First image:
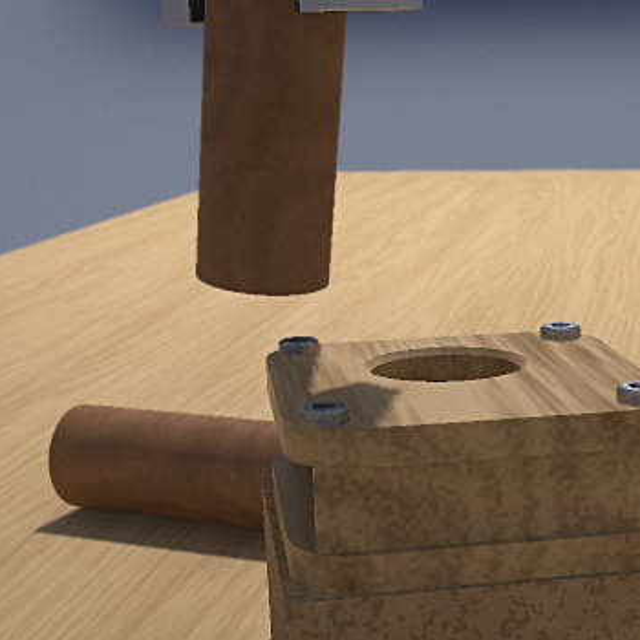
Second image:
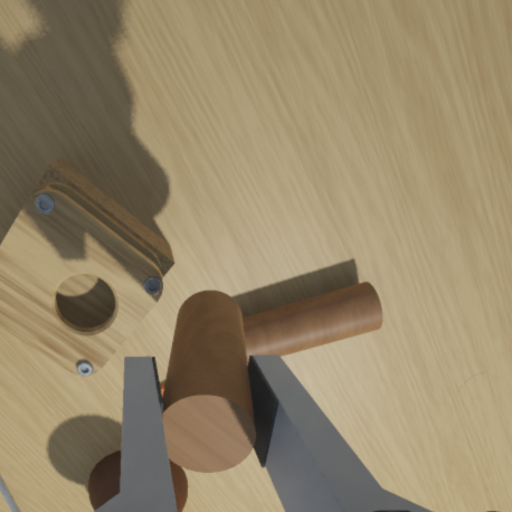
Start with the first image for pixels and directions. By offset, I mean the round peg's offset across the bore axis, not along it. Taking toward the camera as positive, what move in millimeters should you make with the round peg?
34 mm

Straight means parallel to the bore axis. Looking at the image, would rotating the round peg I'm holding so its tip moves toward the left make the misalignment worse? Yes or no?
Yes

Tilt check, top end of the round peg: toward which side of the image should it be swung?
Left

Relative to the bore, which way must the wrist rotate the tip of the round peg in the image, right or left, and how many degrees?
Right, 6 degrees

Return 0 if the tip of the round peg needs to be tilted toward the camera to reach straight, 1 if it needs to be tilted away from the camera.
0

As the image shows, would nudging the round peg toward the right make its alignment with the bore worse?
No

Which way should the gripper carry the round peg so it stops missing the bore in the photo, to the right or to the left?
It should carry it to the right.

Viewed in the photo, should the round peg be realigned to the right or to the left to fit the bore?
Right
